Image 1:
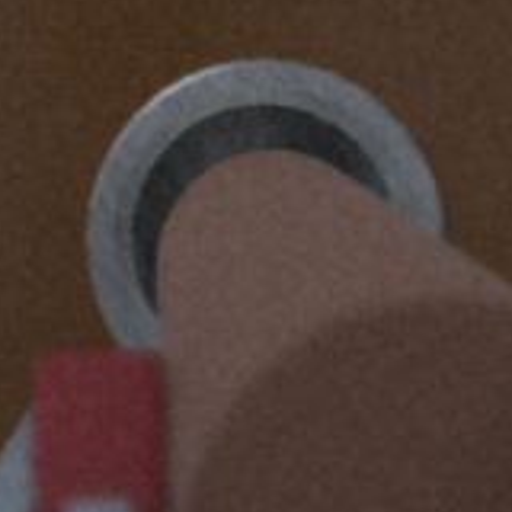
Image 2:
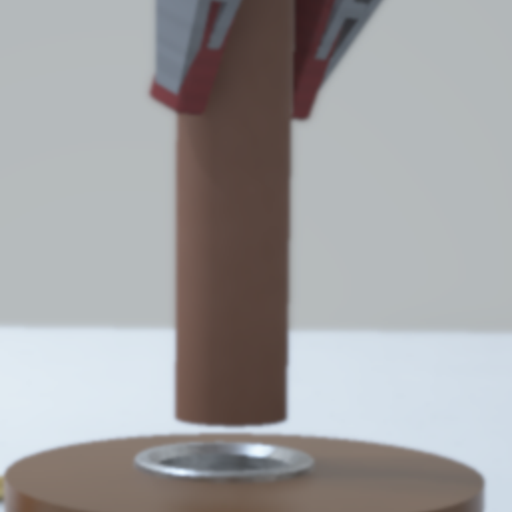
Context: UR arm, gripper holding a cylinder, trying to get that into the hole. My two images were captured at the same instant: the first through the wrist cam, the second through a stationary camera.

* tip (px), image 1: (274, 269)
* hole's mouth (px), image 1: (266, 240)
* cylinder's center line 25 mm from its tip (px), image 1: (311, 334)
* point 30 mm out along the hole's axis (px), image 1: (307, 307)
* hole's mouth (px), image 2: (223, 456)
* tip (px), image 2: (230, 418)
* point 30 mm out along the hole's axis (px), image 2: (225, 258)
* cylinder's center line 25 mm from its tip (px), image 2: (232, 251)
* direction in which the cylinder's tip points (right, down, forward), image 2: [0.00, 0.99, 0.14]
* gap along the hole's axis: 6 mm
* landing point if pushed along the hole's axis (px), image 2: (230, 457)
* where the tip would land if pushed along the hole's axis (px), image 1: (267, 258)
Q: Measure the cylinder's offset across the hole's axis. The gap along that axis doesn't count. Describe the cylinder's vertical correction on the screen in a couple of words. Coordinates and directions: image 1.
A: Move it up
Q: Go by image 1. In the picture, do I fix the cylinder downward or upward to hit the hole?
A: Fix it upward in the picture.
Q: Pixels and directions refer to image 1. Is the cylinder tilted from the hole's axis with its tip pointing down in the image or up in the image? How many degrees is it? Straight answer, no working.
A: 0 deg
